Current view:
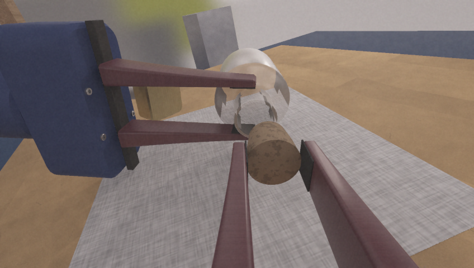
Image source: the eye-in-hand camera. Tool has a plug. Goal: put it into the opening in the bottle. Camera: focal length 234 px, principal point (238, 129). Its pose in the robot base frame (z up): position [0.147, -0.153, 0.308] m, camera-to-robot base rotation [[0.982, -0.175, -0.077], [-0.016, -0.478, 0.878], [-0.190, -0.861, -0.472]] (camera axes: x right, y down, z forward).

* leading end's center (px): (267, 138)
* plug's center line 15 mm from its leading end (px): (271, 153)
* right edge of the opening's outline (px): (274, 115)
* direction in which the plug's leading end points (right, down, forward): [-0.01, -0.46, 0.89]
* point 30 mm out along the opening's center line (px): (260, 144)
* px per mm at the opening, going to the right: 1.6
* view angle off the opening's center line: 26 deg
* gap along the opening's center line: 25 mm
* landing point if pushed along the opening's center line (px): (262, 118)
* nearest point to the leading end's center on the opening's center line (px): (259, 139)
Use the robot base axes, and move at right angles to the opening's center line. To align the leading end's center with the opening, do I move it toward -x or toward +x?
-x
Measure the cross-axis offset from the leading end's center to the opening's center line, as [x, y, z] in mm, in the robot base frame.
[-4.4, 0.0, -0.2]
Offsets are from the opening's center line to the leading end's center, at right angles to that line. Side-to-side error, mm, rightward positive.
4 mm
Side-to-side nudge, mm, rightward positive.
-4 mm
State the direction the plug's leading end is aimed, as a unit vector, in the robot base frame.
[0.00, 1.00, -0.02]
